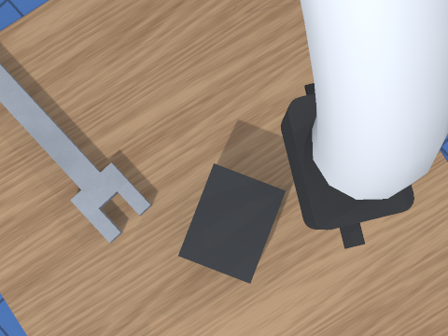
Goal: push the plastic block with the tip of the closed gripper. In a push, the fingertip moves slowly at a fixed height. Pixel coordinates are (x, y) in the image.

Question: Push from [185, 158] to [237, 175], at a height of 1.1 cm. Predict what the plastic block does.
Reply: It slides, and turns clockwise by about 30° (seen from above).
